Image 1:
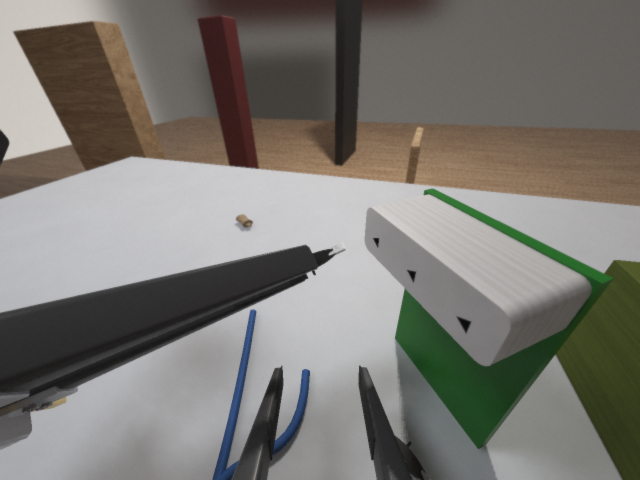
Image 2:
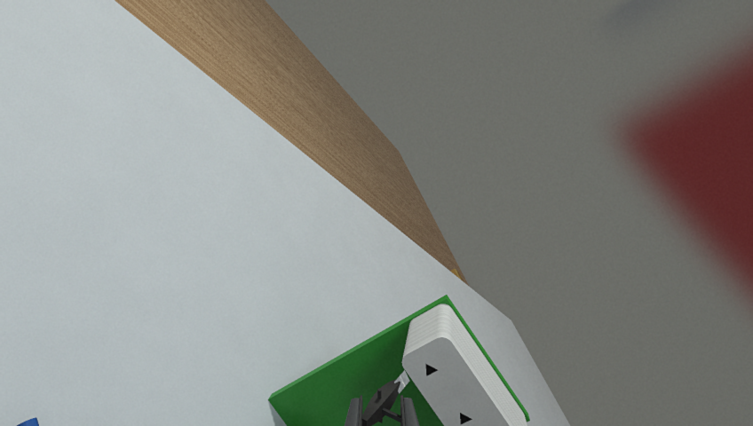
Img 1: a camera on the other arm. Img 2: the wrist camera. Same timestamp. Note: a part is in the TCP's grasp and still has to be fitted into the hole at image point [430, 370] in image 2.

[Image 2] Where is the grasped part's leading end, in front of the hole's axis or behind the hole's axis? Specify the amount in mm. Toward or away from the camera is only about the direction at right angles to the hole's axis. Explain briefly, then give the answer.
Image 2: tip at [404, 375], hole at [430, 370]
Image 1: tip at [344, 247], hole at [376, 241]
Let g be the gap along the axis, d the offset away from image 2's camera, and s the offset to the right in image 2
s ≈ -9.9 mm
In image 2 it looks 3.4 mm out along the axis: 0.54 g + 0.84 d + 0.04 s = 3.4
In image 1 it looks 16.0 mm out along the axis: 0.88 g - 0.09 d - 0.47 s = 16.0
Solving: g = 12.5 mm, d = -3.5 mm
Answer: In front, 3.5 mm

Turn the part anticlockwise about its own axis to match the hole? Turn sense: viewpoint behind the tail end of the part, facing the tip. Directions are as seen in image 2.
Yes

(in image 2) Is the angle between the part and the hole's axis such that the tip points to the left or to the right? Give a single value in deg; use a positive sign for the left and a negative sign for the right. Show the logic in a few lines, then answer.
Tip at [404, 375]
20 mm back along its center line: [377, 407]
If it were straight, that would be at [398, 409]
The difference has a component of 21.3 px to the left
At about 2.86 px/mm, that's 21.3 / 2.86 = 7.4 mm
Its tail end leans asin(7.4 / 20) = 22° that way, so its tip points to the right
Answer: -22

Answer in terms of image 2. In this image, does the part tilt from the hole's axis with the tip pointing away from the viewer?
No

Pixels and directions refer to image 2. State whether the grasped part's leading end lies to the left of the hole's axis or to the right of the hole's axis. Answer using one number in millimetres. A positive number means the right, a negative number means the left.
-9.9

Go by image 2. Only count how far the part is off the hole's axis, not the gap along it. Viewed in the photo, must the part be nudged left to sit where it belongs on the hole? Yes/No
No
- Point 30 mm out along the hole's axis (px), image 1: [318, 257]
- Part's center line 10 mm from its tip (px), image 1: [326, 255]
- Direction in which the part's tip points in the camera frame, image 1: [0.91, -0.42, -0.06]
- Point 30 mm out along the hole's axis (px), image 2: [426, 419]
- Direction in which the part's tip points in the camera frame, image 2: [0.54, -0.23, 0.81]
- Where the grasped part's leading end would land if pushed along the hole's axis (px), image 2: [407, 358]
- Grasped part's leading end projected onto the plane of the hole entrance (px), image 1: [366, 241]

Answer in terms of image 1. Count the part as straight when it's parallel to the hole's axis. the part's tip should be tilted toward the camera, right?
no

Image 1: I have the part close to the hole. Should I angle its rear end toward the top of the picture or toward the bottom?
Top

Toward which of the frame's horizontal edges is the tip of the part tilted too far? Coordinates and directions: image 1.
Toward the top edge
